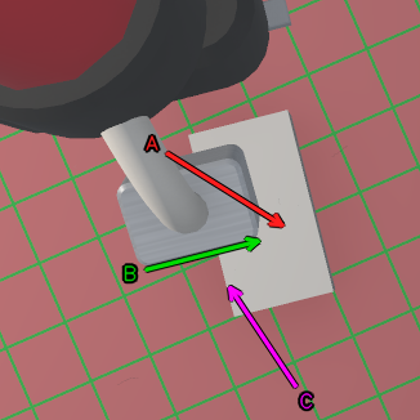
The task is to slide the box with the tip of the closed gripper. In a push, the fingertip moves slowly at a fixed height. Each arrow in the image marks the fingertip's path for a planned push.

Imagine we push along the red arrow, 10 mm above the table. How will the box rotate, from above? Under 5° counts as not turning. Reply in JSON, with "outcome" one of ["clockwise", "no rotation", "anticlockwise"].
{"outcome": "clockwise"}
